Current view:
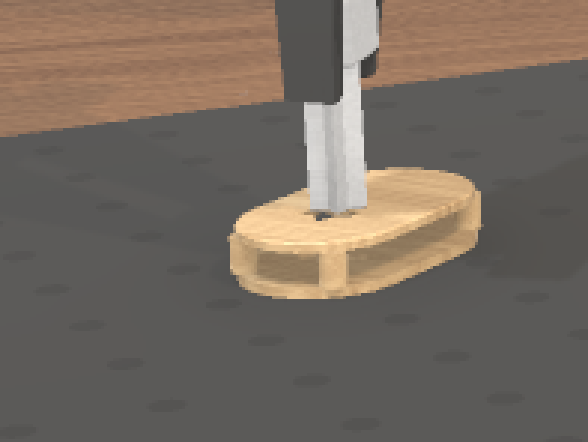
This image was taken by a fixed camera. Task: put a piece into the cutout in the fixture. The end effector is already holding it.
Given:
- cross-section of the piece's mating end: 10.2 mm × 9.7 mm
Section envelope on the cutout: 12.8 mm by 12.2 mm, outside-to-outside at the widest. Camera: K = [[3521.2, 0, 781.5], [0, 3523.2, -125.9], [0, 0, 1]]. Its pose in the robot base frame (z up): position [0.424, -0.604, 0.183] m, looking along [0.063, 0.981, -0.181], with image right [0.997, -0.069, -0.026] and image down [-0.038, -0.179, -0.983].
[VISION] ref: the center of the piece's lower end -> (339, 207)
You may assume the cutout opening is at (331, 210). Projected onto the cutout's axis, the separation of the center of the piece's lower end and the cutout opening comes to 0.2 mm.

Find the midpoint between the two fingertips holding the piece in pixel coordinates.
(331, 85)
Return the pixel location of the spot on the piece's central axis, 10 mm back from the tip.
(336, 153)
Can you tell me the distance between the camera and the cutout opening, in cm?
64.4 cm
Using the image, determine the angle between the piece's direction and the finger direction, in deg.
4
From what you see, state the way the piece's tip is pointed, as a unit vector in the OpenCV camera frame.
[0.03, 0.98, 0.19]
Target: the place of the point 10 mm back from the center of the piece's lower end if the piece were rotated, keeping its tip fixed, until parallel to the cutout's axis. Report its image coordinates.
(336, 153)
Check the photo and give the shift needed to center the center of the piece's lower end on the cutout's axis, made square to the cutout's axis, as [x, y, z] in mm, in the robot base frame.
[-1.4, -1.3, 0.0]
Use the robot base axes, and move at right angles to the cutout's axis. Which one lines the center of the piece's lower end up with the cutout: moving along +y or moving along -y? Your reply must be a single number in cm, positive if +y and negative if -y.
-0.13
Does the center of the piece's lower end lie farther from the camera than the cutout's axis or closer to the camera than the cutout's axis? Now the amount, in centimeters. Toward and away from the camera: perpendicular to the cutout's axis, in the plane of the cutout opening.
0.12 cm farther
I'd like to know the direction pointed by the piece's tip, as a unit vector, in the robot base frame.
[0.01, 0.01, -1.00]
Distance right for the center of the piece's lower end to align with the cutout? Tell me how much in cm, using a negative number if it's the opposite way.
-0.15
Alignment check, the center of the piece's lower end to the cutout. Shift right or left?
Left
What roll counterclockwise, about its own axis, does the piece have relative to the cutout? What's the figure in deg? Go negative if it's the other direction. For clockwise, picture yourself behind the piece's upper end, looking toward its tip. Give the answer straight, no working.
18
